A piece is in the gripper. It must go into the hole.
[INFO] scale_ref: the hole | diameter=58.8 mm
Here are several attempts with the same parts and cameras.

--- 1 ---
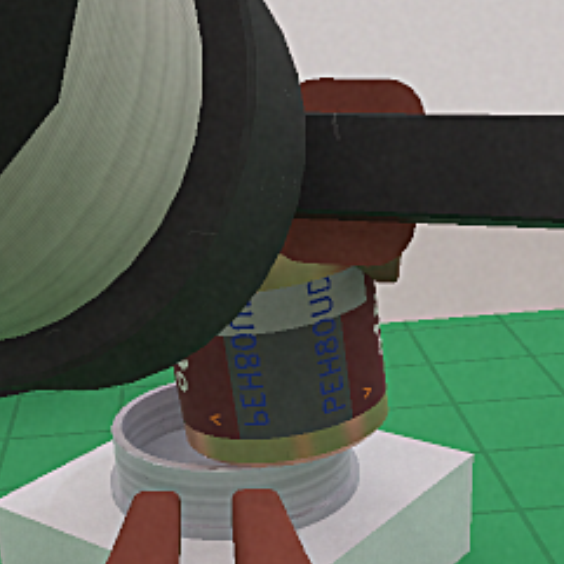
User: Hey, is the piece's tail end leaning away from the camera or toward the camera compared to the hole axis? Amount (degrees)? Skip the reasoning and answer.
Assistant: 2° away

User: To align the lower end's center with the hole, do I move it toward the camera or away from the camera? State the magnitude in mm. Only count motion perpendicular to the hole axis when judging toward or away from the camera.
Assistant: 15 mm away
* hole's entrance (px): (230, 416)
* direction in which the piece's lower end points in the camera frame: [0.16, 0.91, 0.39]

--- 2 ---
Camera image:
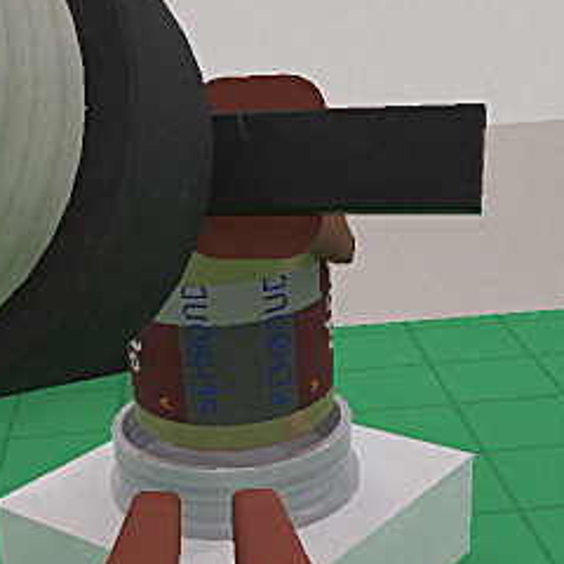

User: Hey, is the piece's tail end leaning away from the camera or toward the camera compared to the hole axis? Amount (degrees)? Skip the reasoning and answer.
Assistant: 2° toward

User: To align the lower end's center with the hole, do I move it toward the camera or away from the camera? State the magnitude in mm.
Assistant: 7 mm away
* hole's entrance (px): (230, 416)
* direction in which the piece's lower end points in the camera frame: [0.09, 0.88, 0.47]

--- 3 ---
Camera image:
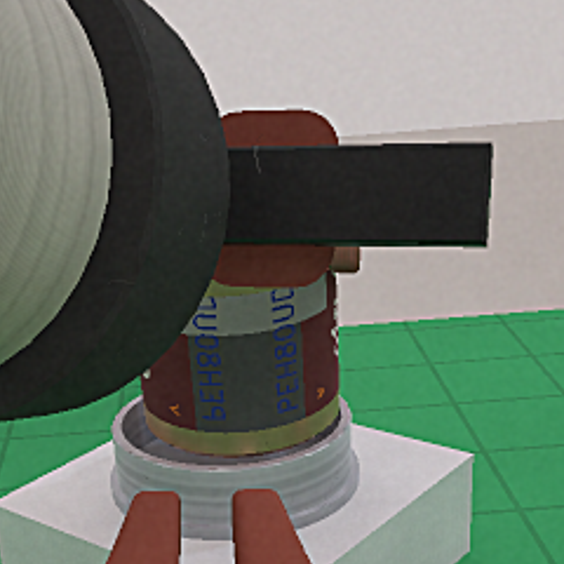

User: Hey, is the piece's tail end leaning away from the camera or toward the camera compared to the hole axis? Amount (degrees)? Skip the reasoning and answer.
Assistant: 3° toward

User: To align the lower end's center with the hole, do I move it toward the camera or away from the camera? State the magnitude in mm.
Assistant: 2 mm away
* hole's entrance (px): (230, 416)
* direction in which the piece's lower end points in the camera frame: [0.09, 0.87, 0.48]

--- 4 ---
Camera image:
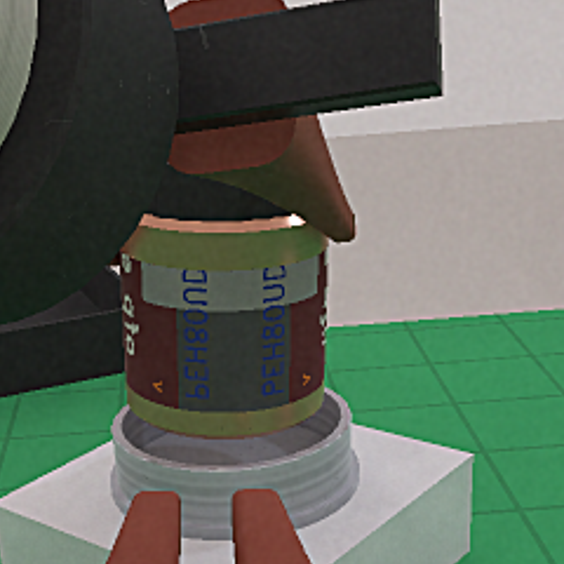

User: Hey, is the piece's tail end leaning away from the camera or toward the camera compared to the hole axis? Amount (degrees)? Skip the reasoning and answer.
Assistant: 0°

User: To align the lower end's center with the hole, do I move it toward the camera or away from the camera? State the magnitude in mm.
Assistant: 3 mm away
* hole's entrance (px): (230, 416)
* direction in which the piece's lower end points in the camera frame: [0.02, 0.90, 0.44]

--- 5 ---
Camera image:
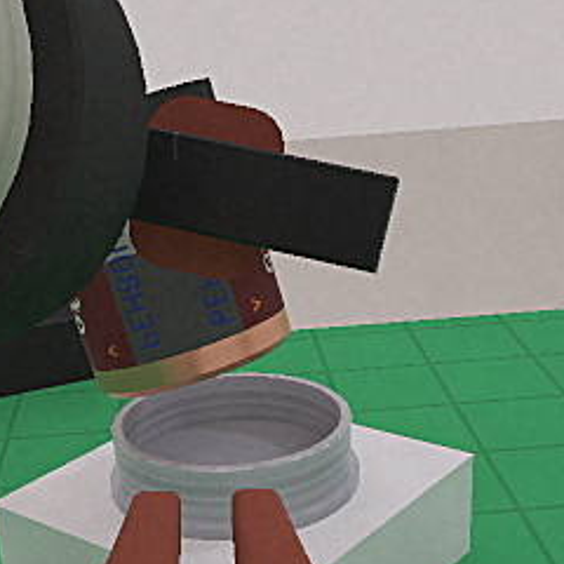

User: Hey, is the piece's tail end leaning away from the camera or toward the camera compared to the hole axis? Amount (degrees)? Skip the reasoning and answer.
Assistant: 11° away

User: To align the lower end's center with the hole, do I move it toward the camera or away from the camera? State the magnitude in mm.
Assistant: 4 mm away
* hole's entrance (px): (230, 416)
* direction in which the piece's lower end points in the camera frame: [0.31, 0.92, 0.25]

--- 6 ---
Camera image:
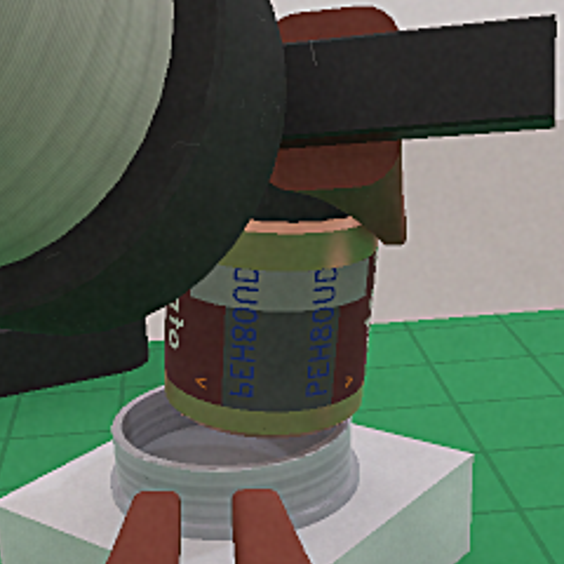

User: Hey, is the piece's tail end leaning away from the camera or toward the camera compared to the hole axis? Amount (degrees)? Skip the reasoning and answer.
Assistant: 2° toward

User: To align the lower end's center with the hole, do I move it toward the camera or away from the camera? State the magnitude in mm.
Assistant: 3 mm away
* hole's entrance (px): (230, 416)
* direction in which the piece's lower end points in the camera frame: [-0.03, 0.88, 0.47]
